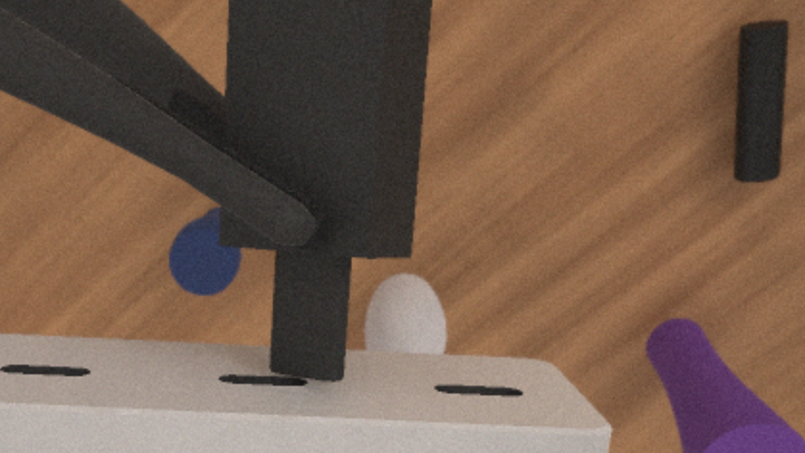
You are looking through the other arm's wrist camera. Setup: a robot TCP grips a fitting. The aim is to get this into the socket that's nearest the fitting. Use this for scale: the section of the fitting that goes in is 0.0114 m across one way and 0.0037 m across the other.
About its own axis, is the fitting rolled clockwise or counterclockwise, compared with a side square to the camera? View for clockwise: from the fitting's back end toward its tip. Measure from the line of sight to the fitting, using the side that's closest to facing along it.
Clockwise
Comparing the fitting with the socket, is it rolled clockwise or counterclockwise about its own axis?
Clockwise
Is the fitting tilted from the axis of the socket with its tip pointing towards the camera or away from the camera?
Towards
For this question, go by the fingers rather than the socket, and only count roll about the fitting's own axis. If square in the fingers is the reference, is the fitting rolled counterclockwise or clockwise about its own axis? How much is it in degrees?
4.9 deg clockwise
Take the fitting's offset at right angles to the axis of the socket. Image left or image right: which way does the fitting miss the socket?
Image right
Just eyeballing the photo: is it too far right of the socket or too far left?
It's too far right.
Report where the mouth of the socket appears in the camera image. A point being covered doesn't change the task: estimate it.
(263,380)
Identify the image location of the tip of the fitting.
(305,375)
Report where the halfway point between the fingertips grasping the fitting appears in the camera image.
(343,232)
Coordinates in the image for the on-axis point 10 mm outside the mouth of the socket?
(267,306)
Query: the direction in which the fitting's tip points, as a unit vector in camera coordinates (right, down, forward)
[-0.05, 0.97, 0.24]
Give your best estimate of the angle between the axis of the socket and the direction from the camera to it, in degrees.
74.0
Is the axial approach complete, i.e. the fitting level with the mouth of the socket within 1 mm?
Yes
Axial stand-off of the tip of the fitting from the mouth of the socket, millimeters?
0.6 mm
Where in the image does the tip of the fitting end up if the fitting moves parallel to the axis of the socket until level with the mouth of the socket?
(305,380)
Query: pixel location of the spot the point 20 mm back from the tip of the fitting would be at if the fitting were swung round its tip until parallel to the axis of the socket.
(315,224)
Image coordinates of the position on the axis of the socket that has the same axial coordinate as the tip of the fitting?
(263,375)
